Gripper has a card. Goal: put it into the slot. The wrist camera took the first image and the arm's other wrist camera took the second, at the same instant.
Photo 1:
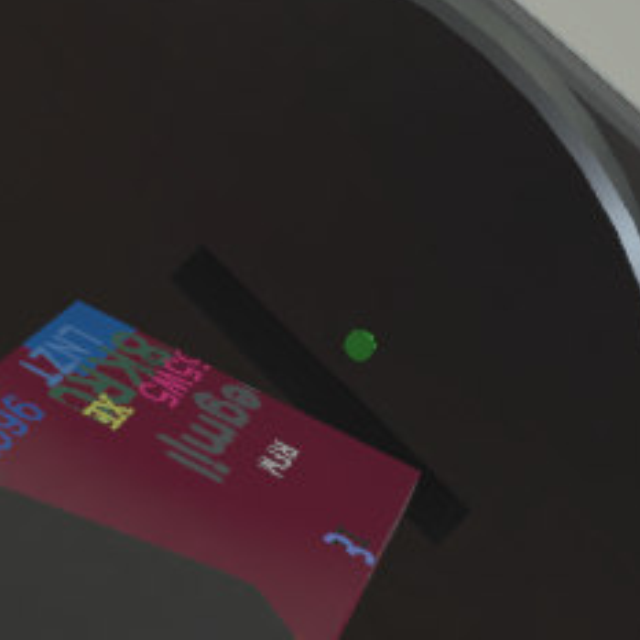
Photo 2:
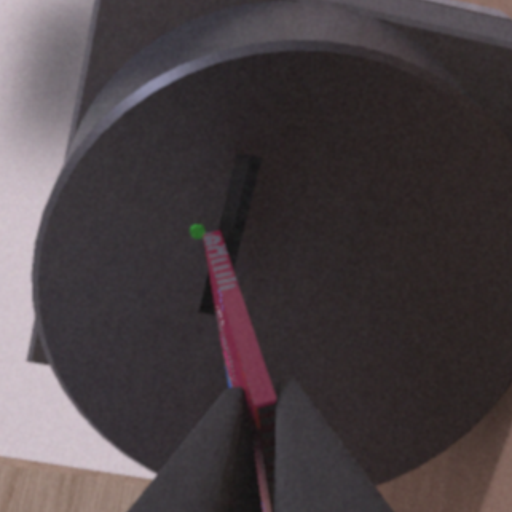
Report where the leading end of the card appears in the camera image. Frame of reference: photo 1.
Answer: (238, 396)
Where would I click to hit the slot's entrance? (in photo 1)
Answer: (316, 391)
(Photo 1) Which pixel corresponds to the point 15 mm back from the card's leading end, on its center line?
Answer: (158, 491)
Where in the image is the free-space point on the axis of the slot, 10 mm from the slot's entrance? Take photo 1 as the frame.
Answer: (293, 428)
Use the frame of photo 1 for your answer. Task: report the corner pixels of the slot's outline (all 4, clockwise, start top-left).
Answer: (201, 242), (472, 510), (436, 547), (168, 278)
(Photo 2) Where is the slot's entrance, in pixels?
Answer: (229, 236)
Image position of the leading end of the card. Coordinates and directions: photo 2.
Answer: (224, 312)
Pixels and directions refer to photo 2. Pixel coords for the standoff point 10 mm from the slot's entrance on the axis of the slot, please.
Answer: (230, 272)
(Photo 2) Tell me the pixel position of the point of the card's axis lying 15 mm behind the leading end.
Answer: (247, 388)
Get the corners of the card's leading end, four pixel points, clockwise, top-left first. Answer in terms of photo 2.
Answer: (202, 233), (219, 229), (244, 385), (229, 389)
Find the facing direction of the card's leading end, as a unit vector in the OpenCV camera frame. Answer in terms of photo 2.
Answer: [-0.22, -0.31, 0.93]
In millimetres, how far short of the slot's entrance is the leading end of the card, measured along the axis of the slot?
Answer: 13.4 mm
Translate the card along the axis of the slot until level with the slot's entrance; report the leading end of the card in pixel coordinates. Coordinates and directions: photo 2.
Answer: (223, 261)
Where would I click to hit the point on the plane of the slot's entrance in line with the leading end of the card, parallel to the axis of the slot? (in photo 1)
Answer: (274, 351)
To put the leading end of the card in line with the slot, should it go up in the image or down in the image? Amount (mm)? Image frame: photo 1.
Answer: 2.6 mm down
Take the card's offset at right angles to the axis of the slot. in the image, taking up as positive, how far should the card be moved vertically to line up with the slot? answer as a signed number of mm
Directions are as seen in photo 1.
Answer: -2.6 mm
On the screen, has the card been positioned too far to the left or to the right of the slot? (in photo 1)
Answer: It has been positioned too far to the left.
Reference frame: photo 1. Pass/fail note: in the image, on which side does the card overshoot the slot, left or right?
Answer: Left
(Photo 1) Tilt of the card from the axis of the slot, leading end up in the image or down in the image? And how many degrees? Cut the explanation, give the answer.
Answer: 7° up
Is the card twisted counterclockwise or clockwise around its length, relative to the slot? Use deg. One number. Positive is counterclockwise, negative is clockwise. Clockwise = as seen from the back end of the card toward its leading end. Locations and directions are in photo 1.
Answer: 21
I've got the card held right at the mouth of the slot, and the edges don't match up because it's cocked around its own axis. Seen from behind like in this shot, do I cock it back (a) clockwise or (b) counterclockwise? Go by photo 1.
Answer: a
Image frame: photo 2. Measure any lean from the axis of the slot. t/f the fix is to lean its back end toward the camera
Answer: true
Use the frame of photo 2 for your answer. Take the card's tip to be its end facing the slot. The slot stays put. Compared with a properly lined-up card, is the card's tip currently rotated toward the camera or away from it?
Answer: The tip is rotated 3° toward the camera.
